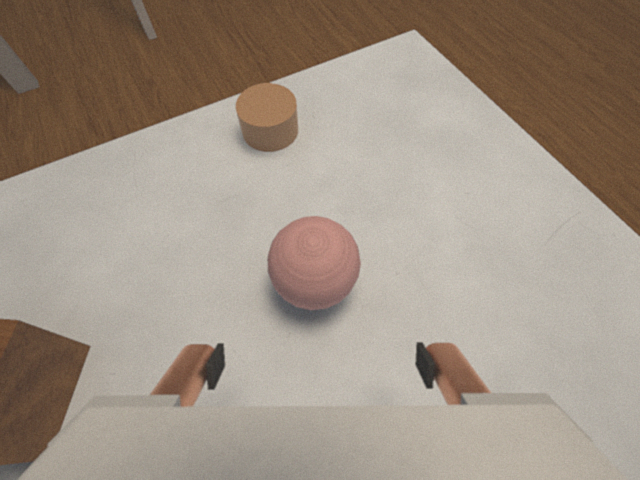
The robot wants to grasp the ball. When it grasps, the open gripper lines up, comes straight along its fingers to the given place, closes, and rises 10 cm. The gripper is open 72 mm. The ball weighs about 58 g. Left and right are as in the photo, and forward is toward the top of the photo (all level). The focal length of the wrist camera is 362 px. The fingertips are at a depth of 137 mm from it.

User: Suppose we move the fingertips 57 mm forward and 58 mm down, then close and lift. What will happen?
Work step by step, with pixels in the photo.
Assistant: Open fingertips: [259, 272] and [381, 271]
Their height above the table: 33 mm
Way in: clear.
The fingers overlap it by 20 mm from their tips.
Width at the pads: 52 mm
Once gripped, the pads press on it about 15° from head-on.
Weight: about 58 g
Center of mass: [314, 262]
The pads can hold that.
Answer: It's held firmly, and lifts cleanly.

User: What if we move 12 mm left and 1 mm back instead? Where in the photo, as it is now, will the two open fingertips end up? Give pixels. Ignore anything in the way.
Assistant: [194, 355] and [384, 354]

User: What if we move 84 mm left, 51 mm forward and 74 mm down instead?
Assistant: [128, 291] and [243, 291]

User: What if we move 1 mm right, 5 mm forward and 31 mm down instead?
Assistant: [243, 355] and [399, 354]

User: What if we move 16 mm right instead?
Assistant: [266, 354] and [456, 353]
